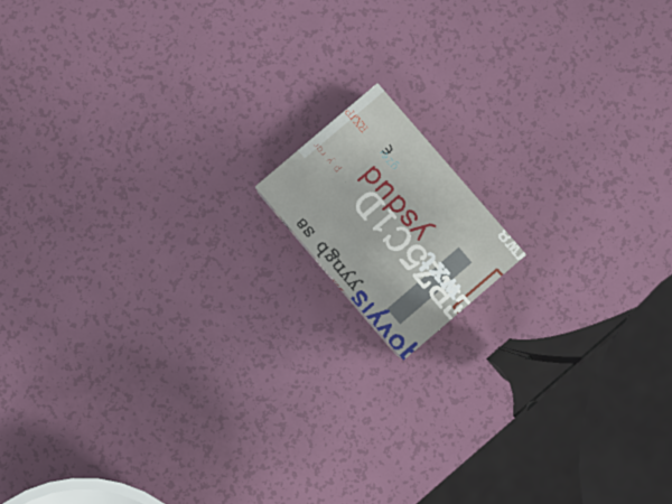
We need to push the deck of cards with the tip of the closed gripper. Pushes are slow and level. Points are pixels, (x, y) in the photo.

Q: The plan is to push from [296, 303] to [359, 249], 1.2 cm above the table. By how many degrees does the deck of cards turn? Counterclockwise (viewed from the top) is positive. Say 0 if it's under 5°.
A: 0
